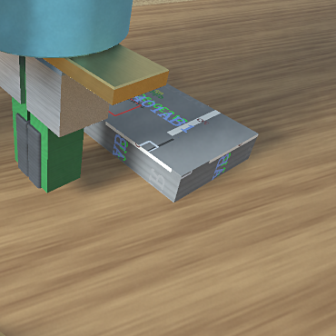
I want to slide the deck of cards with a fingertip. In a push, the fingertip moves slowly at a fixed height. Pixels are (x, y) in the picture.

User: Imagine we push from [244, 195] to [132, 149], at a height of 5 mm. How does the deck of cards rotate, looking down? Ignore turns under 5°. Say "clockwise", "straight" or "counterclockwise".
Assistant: clockwise
